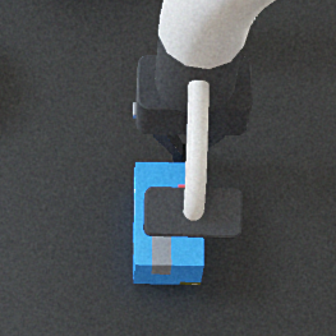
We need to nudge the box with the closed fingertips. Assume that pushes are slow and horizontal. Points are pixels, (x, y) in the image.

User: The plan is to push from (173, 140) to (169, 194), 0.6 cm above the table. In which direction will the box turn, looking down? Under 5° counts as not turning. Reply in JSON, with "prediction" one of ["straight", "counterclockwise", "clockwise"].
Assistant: {"prediction": "straight"}
